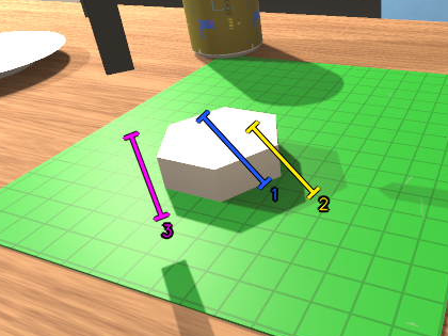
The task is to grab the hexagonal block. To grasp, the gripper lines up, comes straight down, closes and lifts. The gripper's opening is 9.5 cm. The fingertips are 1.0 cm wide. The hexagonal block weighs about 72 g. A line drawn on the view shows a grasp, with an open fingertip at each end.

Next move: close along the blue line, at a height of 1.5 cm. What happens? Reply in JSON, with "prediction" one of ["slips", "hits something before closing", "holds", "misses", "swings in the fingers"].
{"prediction": "holds"}
